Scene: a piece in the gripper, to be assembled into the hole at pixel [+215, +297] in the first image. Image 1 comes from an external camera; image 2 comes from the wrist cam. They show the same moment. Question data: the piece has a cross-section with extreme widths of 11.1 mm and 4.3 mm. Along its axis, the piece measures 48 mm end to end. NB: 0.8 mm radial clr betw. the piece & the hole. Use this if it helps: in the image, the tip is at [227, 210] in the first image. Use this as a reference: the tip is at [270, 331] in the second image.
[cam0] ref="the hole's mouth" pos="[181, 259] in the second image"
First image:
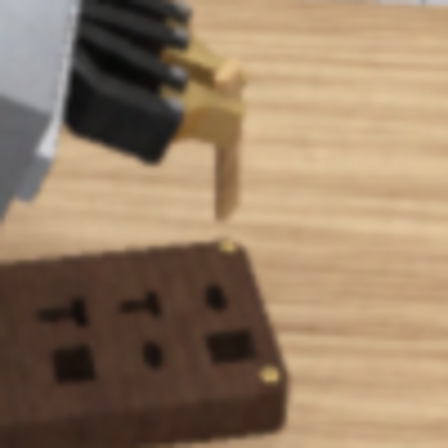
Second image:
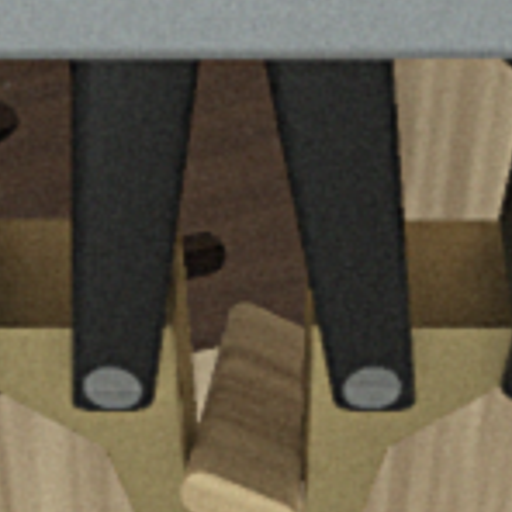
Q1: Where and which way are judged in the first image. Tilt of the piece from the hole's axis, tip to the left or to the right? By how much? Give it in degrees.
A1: 0.9° right

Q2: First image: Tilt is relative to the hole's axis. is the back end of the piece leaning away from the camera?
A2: no

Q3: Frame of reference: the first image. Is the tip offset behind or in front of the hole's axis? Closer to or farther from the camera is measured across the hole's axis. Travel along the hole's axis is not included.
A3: behind

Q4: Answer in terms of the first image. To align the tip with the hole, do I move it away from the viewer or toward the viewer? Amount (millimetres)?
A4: 12.9 mm toward

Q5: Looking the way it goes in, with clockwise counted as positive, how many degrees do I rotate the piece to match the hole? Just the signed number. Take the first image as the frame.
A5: -36.6

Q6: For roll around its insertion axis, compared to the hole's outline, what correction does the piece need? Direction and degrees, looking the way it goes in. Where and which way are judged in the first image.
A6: Counterclockwise 36.6°

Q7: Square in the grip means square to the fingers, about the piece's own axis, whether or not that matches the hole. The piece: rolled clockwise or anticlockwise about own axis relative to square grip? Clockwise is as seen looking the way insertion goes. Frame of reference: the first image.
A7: clockwise

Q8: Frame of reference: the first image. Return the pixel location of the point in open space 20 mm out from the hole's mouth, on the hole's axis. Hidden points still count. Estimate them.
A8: [217, 241]

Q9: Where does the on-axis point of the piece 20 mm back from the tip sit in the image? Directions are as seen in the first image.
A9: [227, 153]

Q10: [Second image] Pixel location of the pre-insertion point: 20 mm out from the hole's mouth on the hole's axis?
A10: [166, 307]

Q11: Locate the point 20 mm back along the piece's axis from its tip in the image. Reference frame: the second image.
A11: [260, 392]

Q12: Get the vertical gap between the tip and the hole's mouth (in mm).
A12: 21.3

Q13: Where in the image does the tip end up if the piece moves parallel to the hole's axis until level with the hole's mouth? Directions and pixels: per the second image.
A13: [274, 278]

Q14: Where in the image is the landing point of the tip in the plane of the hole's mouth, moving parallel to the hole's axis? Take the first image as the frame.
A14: [225, 269]

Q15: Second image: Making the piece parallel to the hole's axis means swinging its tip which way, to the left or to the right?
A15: left

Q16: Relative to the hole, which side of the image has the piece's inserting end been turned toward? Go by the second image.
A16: Right

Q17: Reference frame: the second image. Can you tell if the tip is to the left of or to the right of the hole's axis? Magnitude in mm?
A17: 13.1 mm right
